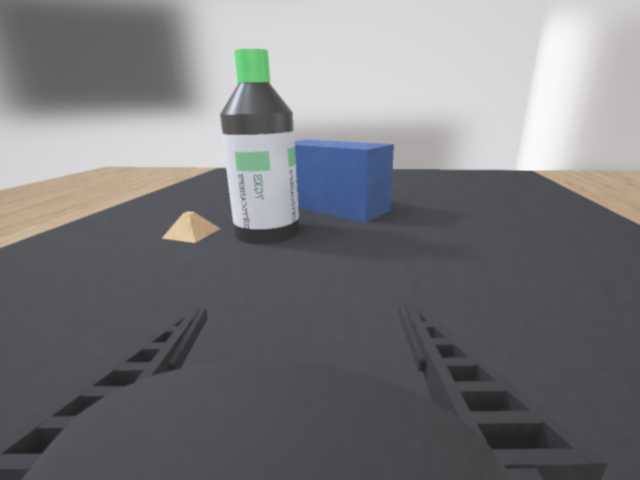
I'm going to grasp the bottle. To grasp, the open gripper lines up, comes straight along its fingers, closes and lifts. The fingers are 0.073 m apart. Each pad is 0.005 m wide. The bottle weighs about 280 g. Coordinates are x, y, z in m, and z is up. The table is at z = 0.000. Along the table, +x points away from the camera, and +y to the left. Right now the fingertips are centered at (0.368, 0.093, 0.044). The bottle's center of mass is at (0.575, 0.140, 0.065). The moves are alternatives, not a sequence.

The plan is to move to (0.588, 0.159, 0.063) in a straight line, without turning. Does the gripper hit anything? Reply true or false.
true

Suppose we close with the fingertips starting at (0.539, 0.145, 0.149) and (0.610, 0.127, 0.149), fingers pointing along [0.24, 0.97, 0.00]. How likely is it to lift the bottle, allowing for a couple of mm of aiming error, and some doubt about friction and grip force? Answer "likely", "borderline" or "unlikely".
borderline

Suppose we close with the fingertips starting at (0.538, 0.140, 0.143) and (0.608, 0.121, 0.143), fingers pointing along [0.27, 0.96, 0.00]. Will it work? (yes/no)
no

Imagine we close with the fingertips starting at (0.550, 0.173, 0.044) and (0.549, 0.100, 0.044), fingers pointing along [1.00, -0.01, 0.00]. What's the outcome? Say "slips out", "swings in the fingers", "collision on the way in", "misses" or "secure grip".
slips out

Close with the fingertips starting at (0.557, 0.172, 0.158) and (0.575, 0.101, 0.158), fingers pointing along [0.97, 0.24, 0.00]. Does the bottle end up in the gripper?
No.

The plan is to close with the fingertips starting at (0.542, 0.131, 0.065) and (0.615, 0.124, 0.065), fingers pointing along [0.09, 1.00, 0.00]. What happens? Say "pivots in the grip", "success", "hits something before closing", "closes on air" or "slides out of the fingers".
hits something before closing
